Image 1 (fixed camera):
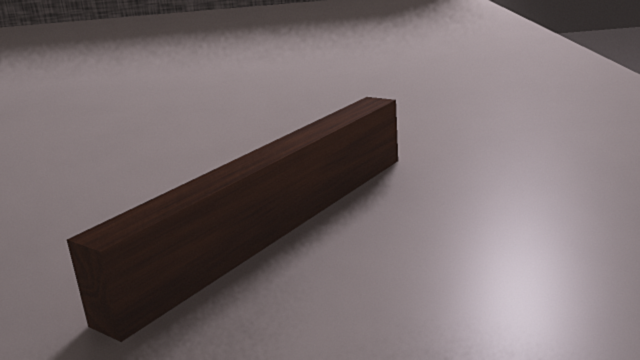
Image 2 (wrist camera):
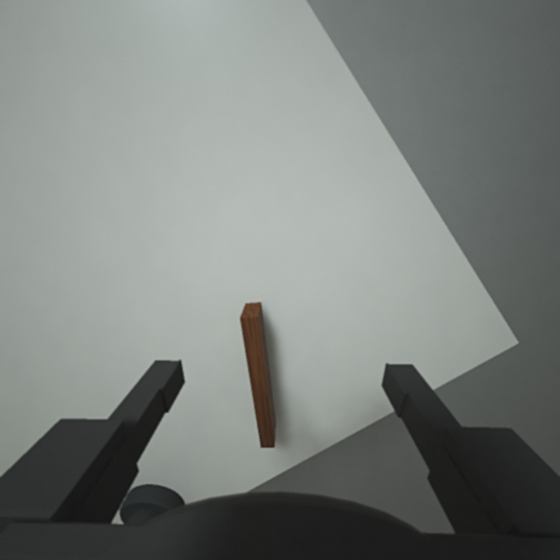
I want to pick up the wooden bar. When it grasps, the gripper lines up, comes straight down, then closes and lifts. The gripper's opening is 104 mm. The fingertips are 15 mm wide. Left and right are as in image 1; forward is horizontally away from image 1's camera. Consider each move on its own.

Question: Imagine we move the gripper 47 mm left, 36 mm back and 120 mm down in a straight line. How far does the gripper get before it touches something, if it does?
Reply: About 124 mm

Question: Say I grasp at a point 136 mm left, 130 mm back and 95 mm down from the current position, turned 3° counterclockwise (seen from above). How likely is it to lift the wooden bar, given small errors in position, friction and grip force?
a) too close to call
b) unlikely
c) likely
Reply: a

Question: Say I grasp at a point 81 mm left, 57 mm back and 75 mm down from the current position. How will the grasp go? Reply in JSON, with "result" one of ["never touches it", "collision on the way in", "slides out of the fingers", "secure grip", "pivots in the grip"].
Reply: {"result": "never touches it"}

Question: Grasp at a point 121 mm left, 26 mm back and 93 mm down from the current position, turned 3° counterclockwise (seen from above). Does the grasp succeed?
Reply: No

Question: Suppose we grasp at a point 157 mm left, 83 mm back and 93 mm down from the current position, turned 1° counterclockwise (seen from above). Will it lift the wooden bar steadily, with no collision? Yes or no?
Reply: No

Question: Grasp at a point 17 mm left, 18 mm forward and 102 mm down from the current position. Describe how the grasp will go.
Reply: The fingers miss it, and close on air.
